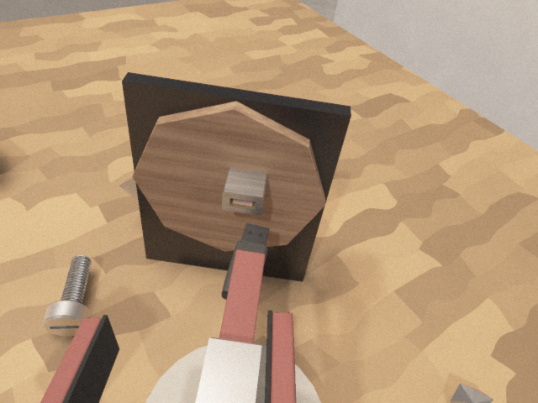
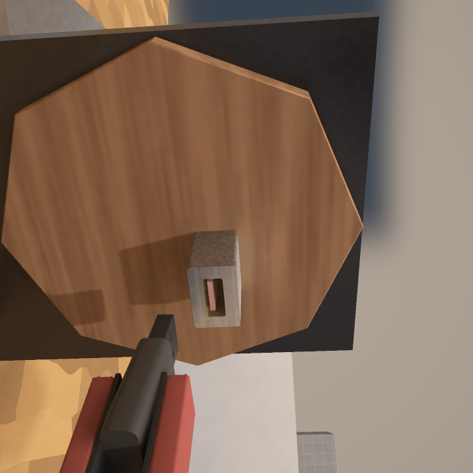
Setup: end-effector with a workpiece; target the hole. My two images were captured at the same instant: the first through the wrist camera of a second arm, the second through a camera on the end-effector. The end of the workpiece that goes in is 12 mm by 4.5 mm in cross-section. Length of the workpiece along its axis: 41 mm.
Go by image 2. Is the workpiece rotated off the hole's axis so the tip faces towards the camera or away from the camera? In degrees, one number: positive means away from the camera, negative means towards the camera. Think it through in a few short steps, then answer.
Tip at (168, 332)
30 mm back along its center line: (137, 416)
If it were straight, that would be at (149, 426)
The difference has a component of 7.5 px towards the camera
At about 3.01 px/mm, that's 7.5 / 3.01 = 2.5 mm
Its back end leans asin(2.5 / 30) = 5° that way, so its tip points away from the camera
=> 5
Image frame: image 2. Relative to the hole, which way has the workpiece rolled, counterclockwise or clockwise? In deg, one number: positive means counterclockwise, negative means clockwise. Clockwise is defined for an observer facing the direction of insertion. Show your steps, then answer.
Across its tip, its midline runs from (160, 332) to (176, 332)
Matched to the hole, that would run from (160, 332) to (176, 332)
So it's rolled about 0°
=> 0
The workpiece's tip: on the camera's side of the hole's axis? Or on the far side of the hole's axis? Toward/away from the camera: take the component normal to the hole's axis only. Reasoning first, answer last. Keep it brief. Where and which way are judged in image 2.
Image 2: tip at (168, 332), hole at (214, 298)
Image 1: tip at (257, 227), hole at (242, 203)
Let g be the gap along the axis, d the offset away from image 2's camera, and s the offset to the right in image 2
s ≈ -10.8 mm
In image 2 it looks 10.3 mm out along the axis: 0.62 g + 0.78 d + 0.05 s = 10.3
In image 1 it looks 10.0 mm across the axis (right is positive): 0.99 d + 0.16 s = 10.0
Solving: g = 2.6 mm, d = 11.8 mm
=> Far side
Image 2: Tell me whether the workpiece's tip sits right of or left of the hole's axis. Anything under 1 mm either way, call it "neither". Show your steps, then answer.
Tip at (168, 332), hole at (214, 298)
Gap along the axis ≈ 2.5 mm
Pushed straight in, it lands at (169, 326)
Its miss has a component of 40.1 px left
Scale that way ≈ 3.73 px/mm
Offset = 40.1 / 3.73 = 10.8 mm
=> Left
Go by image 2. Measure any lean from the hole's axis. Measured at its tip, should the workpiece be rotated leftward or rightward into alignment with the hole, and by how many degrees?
Leftward, 5°
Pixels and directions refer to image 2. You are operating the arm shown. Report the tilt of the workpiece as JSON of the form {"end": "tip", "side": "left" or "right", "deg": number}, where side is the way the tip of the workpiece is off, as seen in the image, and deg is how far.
{"end": "tip", "side": "right", "deg": 5}
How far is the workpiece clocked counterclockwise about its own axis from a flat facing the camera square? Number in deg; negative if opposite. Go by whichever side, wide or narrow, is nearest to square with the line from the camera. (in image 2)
23
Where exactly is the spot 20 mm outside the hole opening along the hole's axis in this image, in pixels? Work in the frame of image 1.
(236, 234)
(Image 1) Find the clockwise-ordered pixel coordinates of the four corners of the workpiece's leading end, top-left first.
(246, 222), (269, 227), (268, 233), (246, 227)
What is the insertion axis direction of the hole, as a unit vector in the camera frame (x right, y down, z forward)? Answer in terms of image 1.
[0.10, -0.69, 0.72]
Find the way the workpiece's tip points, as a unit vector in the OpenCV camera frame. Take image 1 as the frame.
[0.20, -0.71, 0.67]
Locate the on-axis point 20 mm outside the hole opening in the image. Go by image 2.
(209, 352)
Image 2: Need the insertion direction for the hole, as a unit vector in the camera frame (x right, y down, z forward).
[0.02, -0.52, 0.85]
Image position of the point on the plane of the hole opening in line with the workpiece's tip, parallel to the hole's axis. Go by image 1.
(258, 224)
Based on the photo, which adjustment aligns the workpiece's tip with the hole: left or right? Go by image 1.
Left
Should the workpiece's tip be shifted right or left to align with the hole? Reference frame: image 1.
Left
